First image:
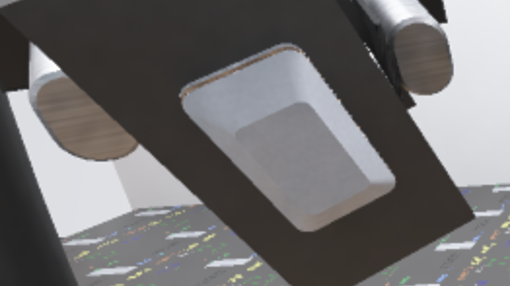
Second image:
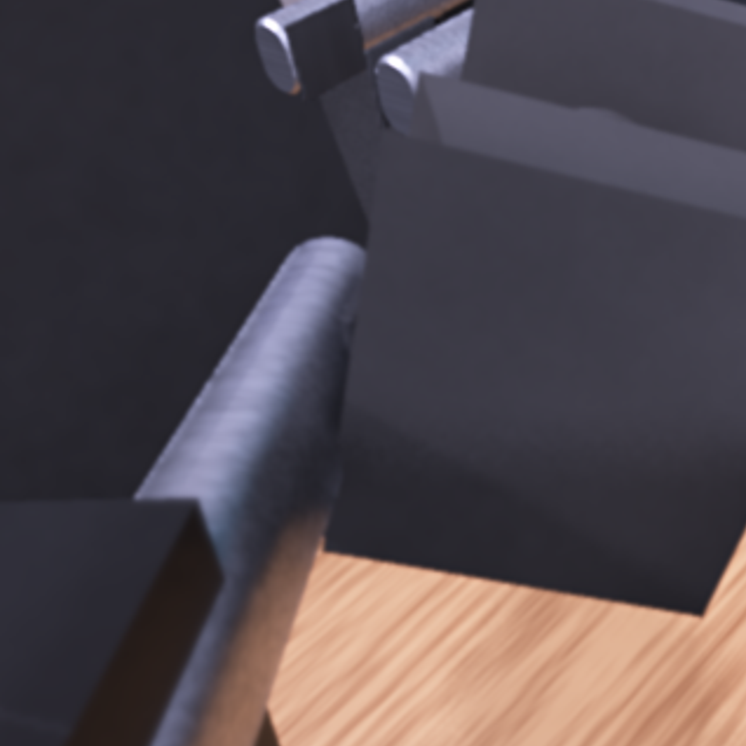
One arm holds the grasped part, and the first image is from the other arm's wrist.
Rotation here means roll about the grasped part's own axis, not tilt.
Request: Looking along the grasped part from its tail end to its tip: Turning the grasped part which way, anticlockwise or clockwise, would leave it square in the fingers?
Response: Anticlockwise
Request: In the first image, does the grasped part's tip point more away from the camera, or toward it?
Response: Toward
